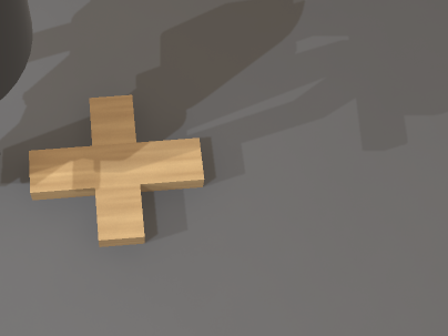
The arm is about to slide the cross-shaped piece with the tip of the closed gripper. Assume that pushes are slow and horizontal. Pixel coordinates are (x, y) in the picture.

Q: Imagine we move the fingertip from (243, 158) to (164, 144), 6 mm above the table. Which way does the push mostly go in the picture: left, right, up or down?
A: left

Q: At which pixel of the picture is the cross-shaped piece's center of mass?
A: (116, 169)

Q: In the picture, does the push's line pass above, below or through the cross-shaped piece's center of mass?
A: Above it

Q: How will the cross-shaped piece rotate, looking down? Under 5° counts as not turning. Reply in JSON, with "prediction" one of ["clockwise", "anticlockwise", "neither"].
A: {"prediction": "anticlockwise"}
